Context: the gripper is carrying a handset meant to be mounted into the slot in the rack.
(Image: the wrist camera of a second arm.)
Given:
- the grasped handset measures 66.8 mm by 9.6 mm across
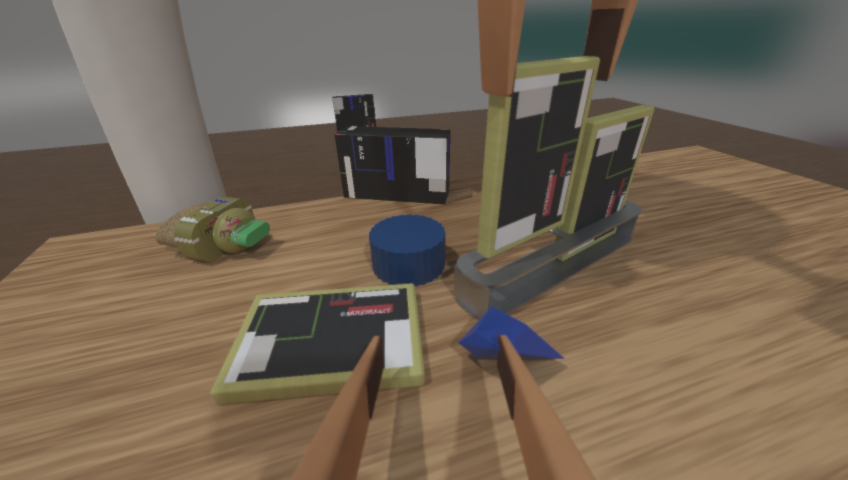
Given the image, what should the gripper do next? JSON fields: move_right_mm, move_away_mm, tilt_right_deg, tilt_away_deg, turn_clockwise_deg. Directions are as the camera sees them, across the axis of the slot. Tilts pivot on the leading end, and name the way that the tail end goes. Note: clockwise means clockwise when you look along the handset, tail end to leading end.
{"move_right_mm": 0.0, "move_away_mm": 0.0, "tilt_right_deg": 0, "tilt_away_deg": 0, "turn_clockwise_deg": 0}
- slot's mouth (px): (520, 249)
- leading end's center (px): (522, 238)
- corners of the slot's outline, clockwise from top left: (472, 264), (549, 229), (564, 236), (486, 274)
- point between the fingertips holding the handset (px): (550, 86)
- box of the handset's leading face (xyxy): [478, 220, 561, 258]
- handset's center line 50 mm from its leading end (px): (535, 157)
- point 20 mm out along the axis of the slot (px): (525, 221)
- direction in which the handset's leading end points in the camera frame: [0.02, 0.85, 0.53]
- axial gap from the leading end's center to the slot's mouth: 8 mm
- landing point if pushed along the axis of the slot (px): (520, 249)
